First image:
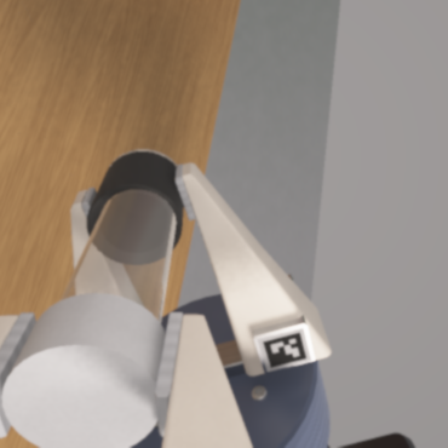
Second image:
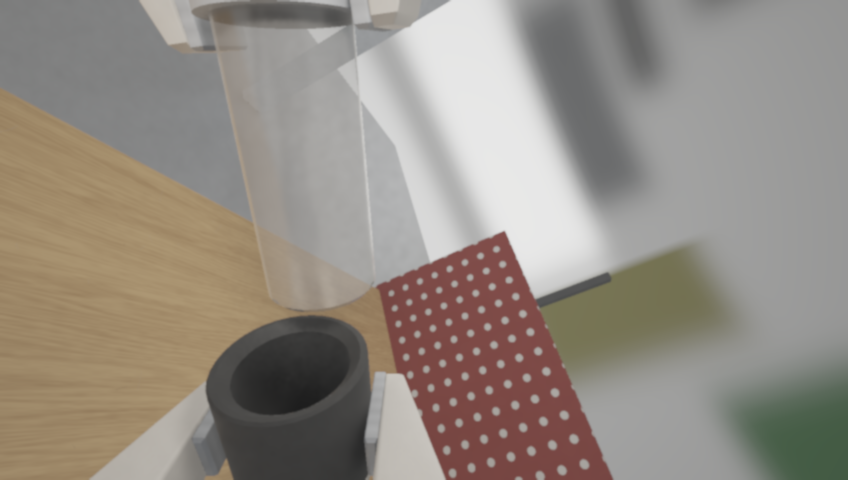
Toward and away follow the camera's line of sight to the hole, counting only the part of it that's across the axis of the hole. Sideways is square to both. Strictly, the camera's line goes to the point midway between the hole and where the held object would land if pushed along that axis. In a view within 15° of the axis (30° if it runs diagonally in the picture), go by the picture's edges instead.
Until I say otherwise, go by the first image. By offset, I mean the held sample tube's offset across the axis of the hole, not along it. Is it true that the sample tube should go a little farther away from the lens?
Yes
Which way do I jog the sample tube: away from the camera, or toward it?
away
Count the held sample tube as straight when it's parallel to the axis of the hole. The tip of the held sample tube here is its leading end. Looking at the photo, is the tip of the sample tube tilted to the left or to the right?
To the right.
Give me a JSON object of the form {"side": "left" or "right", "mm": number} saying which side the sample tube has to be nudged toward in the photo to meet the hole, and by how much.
{"side": "left", "mm": 1}
